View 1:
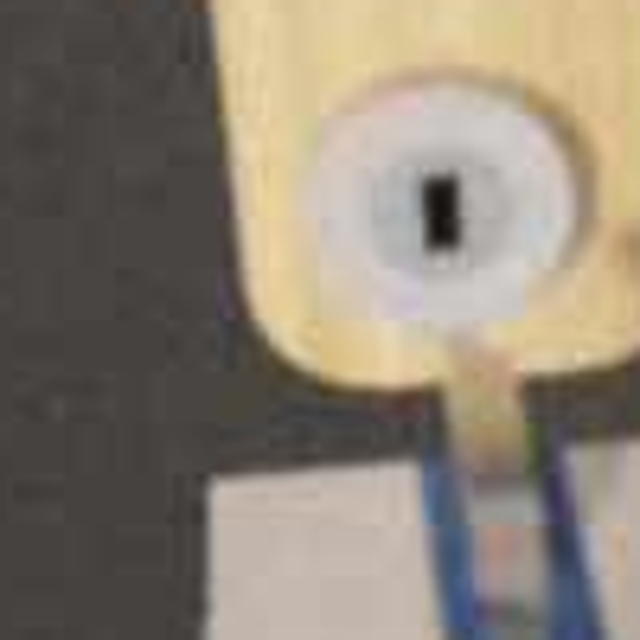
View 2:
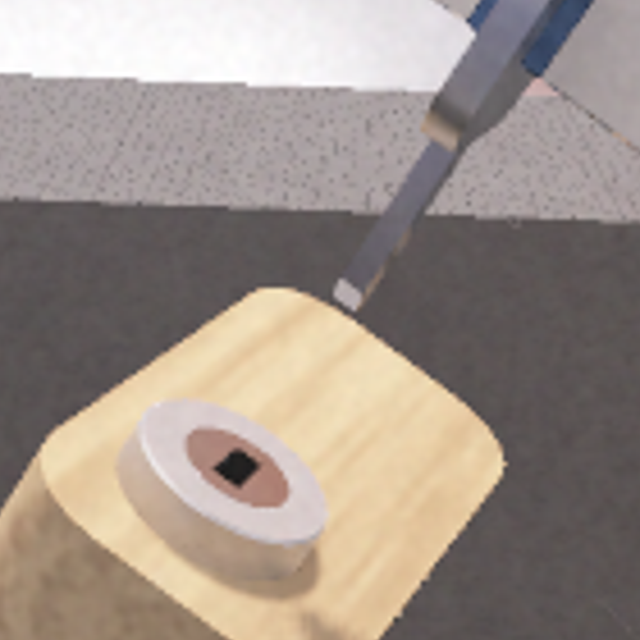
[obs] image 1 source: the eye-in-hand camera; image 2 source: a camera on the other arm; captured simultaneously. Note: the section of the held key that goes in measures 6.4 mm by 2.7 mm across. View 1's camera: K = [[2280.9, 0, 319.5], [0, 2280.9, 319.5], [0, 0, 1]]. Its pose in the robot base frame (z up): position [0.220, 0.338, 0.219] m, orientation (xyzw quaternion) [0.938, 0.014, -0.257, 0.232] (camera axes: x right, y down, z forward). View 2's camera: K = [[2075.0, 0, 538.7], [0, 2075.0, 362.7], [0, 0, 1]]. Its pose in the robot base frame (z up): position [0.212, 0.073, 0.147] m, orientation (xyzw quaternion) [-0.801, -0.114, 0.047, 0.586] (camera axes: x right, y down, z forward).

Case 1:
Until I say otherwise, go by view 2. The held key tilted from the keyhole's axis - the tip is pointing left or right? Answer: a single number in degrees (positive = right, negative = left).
0

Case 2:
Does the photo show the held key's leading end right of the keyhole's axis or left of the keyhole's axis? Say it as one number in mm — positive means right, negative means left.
0

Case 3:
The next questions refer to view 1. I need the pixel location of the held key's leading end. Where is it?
[460, 337]

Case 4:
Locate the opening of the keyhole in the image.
[441, 213]

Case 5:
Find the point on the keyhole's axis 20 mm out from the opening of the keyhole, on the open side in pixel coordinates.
[460, 322]

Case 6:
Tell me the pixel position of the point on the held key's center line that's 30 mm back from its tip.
[495, 558]

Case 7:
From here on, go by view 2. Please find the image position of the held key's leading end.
[346, 301]

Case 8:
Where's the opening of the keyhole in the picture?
[237, 467]

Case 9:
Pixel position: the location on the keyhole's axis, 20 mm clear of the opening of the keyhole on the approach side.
[335, 321]

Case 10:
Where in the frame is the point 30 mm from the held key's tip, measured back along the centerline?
[507, 57]

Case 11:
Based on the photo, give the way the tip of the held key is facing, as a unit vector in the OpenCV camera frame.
[-0.54, 0.76, 0.37]

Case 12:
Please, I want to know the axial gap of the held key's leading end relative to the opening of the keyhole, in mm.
22 mm

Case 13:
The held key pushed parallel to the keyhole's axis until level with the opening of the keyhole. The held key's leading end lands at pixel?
[235, 466]

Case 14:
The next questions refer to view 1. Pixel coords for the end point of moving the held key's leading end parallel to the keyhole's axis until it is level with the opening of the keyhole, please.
[439, 214]
